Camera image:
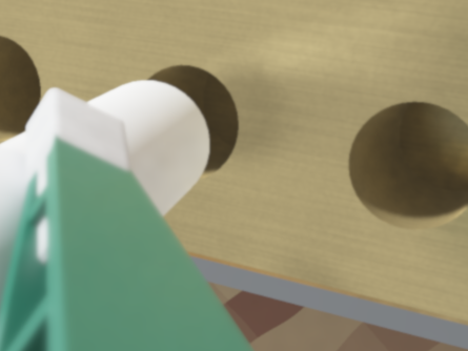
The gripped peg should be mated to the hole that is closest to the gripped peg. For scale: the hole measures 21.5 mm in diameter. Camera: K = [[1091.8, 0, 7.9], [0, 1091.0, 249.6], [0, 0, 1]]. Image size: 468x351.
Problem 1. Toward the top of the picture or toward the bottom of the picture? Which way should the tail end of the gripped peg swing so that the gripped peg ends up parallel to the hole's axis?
Up
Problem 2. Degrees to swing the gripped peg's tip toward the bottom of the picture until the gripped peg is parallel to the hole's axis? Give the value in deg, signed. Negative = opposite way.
5
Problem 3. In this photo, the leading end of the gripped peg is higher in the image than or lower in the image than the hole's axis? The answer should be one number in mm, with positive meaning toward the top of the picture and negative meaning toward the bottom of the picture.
-1.1
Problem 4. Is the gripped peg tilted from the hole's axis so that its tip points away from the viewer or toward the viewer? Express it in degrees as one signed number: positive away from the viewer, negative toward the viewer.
11
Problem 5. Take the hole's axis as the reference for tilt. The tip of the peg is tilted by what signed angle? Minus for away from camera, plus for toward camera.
-11°
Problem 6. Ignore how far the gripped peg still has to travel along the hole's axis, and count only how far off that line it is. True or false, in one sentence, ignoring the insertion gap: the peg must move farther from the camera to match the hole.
True, it must move farther from the camera.
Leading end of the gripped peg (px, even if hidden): [150, 141]
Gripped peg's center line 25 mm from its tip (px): [109, 170]
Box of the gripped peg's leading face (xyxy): [101, 91, 199, 190]
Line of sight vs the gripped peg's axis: 17°
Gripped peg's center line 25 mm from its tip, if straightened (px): [77, 166]
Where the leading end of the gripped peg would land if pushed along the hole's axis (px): [195, 125]
